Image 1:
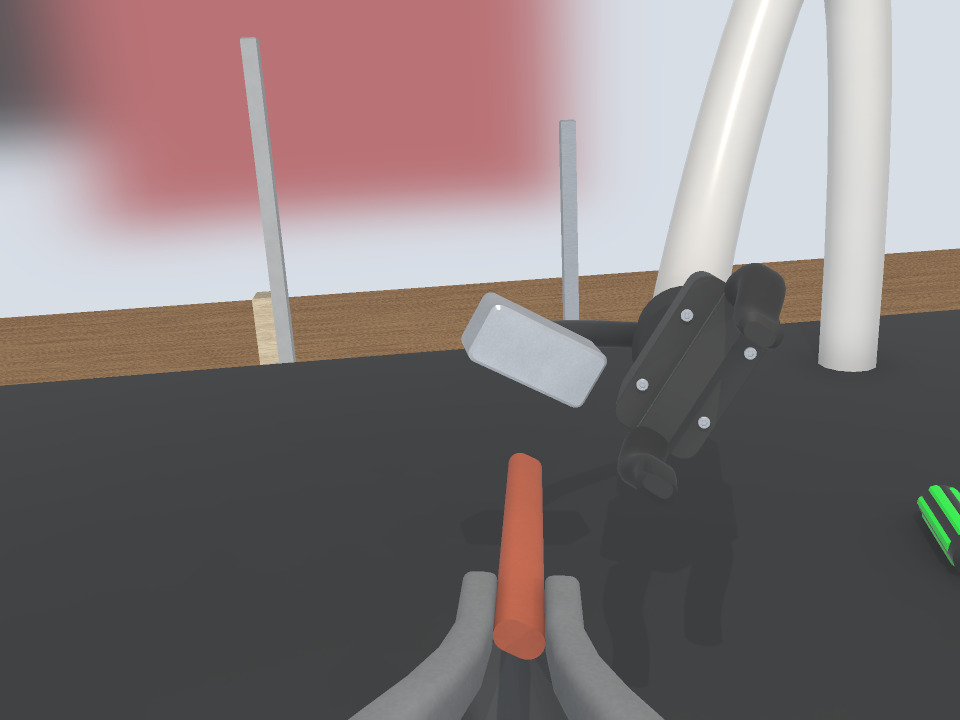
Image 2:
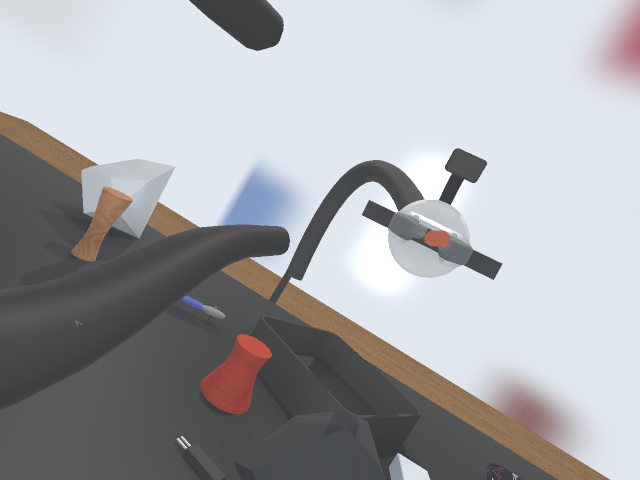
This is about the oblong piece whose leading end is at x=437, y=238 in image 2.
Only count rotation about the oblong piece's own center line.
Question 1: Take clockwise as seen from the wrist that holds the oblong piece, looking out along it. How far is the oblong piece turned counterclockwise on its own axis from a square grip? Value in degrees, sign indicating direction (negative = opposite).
-23
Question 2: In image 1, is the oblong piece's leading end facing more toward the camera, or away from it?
away
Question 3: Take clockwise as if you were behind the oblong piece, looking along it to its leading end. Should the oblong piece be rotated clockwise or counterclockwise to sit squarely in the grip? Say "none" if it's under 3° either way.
counterclockwise
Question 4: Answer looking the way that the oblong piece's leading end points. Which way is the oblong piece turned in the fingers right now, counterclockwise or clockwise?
clockwise
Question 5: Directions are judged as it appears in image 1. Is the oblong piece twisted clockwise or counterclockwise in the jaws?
clockwise
